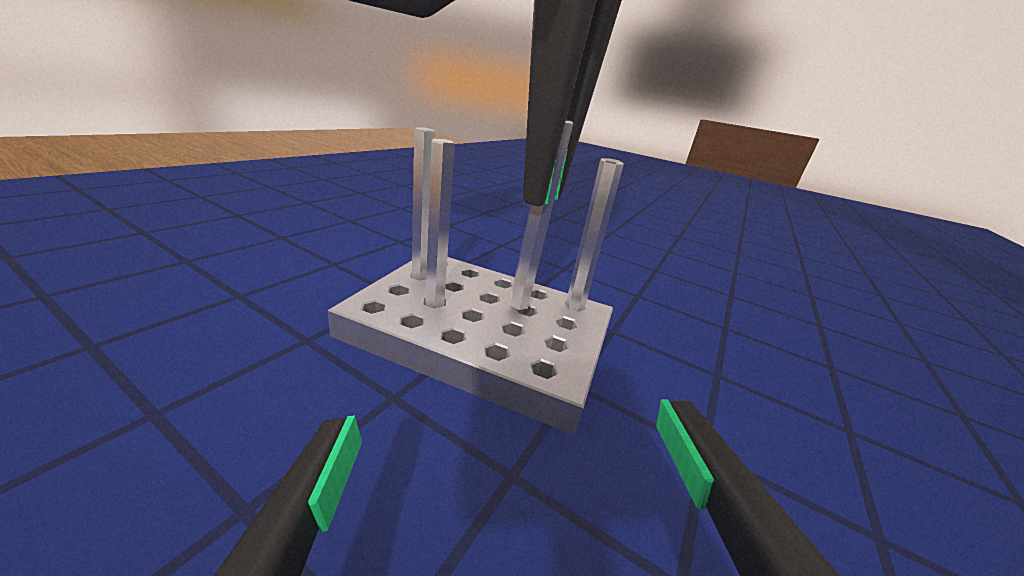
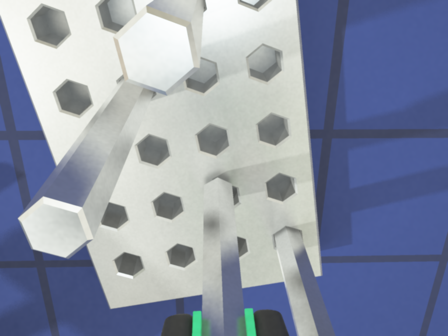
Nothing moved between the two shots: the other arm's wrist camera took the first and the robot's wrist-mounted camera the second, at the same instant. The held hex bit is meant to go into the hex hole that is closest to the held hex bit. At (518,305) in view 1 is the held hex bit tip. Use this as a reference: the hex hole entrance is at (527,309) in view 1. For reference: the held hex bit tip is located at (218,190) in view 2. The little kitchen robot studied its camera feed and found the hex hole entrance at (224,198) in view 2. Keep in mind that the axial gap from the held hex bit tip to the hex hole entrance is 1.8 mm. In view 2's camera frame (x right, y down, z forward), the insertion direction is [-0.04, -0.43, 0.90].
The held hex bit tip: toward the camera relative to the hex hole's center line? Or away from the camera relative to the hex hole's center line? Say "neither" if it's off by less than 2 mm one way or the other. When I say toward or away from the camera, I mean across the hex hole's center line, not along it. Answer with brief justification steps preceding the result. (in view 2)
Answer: View 2: tip at (218,190), hex hole at (224,198)
View 1: tip at (518,305), hex hole at (527,309)
Let g be the gap along the axis, d the offset away from view 2's camera, and s the offset to the right in view 2
s ≈ -1.7 mm
In view 2 it looks -2.5 mm out along the axis: 0.49 g + 0.87 d + 0.01 s = -2.5
In view 1 it looks 1.4 mm out along the axis: 0.85 g - 0.18 d + 0.49 s = 1.4
Solving: g = 1.8 mm, d = -3.9 mm
Final answer: Toward
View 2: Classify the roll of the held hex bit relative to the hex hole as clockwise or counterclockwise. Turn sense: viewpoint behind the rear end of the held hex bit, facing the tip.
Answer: Clockwise
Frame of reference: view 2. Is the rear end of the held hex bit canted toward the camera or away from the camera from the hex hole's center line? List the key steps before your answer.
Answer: If it were straight, the held hex bit would be seen about 28° from end-on
It's seen about 31° from end-on
Its rear end leans 31 - 28 = 3° away from the camera, so its tip points toward the camera
Final answer: Away
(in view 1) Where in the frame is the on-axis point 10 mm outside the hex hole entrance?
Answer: (530,291)
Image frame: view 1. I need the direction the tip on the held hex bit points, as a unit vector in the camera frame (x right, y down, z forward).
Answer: [-0.18, 0.86, 0.49]
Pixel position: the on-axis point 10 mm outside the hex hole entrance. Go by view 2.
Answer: (225,215)
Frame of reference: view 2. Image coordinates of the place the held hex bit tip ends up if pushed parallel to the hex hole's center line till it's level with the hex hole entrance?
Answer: (218,187)
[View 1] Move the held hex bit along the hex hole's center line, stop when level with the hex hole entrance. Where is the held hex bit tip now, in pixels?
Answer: (517,308)
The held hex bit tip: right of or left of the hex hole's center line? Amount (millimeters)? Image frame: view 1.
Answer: Left, 4.2 mm
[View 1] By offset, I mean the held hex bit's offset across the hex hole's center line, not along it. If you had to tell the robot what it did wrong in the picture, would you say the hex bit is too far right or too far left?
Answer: I'd say it's too far left.
